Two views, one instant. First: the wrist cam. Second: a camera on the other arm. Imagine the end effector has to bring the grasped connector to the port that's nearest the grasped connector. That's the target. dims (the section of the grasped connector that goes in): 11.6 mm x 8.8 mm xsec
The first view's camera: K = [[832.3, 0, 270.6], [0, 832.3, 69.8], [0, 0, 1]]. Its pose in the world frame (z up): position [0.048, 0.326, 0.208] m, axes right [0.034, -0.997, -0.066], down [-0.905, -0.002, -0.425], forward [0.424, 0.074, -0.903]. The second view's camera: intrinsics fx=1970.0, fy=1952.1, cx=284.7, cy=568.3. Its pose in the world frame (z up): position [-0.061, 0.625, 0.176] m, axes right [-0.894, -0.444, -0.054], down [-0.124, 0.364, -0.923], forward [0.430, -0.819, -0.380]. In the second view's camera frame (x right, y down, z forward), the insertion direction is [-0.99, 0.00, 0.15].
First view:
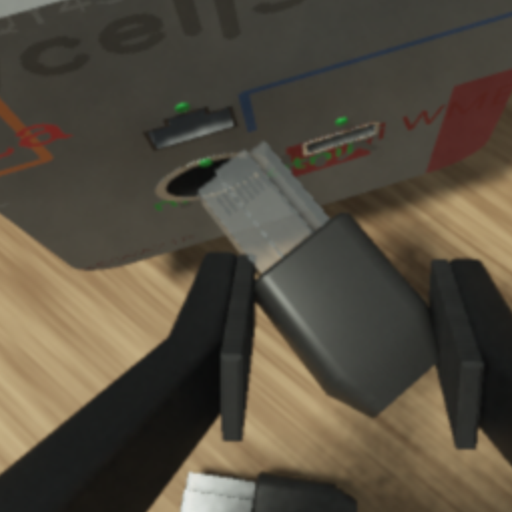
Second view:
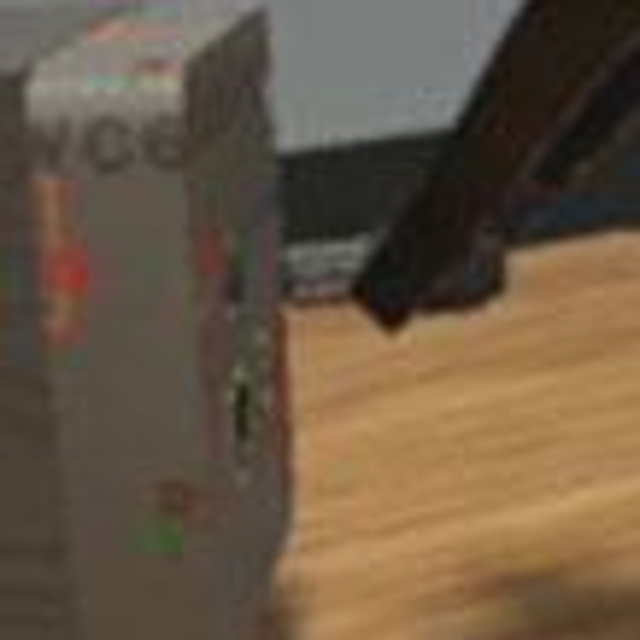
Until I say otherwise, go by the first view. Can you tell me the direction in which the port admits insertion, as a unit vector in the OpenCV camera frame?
[-0.28, -0.86, 0.43]

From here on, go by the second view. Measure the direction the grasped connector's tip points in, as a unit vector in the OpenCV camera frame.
[-0.97, 0.13, -0.20]

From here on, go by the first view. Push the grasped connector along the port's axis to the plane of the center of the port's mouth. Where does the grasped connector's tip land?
[217, 120]

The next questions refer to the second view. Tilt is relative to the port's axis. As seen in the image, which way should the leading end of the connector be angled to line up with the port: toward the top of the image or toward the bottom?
top

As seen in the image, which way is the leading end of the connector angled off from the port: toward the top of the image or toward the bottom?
bottom

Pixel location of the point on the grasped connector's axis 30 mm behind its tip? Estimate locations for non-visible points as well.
[459, 267]

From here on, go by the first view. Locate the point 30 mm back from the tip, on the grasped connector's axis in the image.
[372, 345]

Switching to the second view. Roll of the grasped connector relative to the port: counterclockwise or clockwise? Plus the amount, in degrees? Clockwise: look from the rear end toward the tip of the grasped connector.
Clockwise, 2 deg

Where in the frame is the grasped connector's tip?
[286, 285]

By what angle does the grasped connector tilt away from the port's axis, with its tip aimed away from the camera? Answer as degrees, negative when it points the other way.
-21

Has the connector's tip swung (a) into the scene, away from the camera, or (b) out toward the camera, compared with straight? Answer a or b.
b

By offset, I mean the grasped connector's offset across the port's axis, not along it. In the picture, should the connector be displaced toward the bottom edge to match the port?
Yes

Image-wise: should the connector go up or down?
Down

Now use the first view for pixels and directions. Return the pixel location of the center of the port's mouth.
[191, 128]

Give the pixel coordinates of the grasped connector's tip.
[232, 172]

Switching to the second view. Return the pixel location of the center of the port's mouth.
[233, 293]

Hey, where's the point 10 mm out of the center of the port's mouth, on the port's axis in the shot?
[293, 292]

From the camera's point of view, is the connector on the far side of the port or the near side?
The far side

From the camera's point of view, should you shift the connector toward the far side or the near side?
The near side

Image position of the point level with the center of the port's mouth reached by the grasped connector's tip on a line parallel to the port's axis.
[237, 286]

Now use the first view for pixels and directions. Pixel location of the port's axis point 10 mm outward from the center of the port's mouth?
[208, 192]
